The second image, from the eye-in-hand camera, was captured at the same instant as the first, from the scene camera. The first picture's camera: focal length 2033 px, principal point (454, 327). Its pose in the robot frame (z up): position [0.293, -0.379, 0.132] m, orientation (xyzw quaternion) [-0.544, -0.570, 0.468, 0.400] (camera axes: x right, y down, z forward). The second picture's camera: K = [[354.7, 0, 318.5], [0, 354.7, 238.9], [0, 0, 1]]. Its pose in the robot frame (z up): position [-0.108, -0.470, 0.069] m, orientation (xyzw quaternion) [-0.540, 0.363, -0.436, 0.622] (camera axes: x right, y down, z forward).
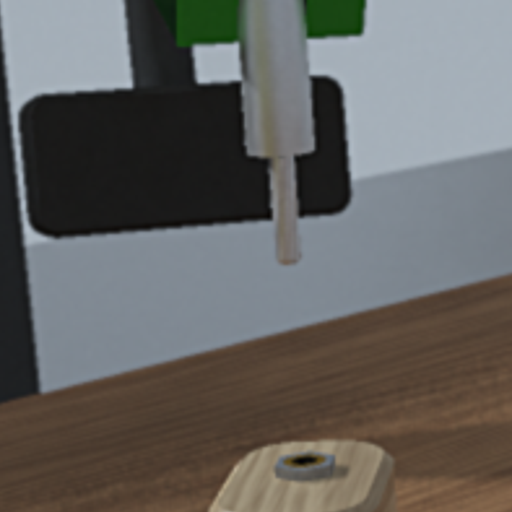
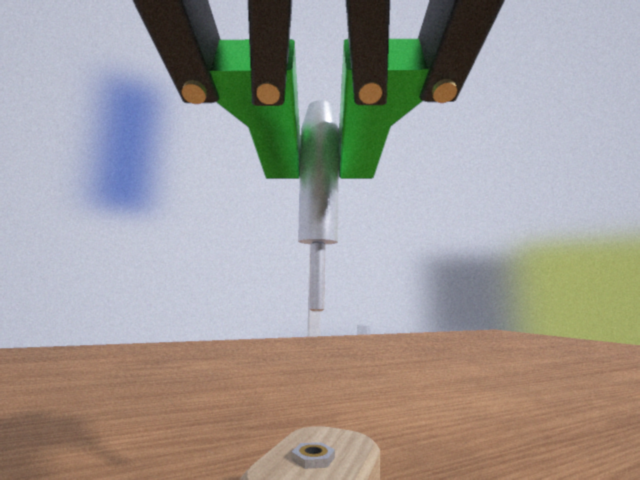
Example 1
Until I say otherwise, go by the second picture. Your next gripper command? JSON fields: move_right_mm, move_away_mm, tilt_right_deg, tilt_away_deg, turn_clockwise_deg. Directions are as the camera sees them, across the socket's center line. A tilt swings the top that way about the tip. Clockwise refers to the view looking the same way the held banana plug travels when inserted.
{"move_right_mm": -0.1, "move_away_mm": 0.1, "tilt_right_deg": 0, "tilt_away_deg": 0, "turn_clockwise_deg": 0}
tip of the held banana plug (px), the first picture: (288, 262)
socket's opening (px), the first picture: (304, 460)
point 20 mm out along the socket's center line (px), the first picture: (295, 342)
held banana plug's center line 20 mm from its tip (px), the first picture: (279, 138)
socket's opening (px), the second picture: (313, 450)
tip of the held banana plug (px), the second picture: (316, 311)
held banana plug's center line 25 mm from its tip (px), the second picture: (318, 216)
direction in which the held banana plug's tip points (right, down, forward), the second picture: [-0.02, 0.99, -0.15]
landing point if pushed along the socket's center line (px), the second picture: (314, 450)
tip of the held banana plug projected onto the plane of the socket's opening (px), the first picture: (303, 460)

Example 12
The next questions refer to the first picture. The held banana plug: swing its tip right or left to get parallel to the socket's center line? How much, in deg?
0°

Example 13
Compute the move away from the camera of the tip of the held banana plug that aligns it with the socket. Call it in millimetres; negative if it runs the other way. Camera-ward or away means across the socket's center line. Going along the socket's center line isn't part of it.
-0.1
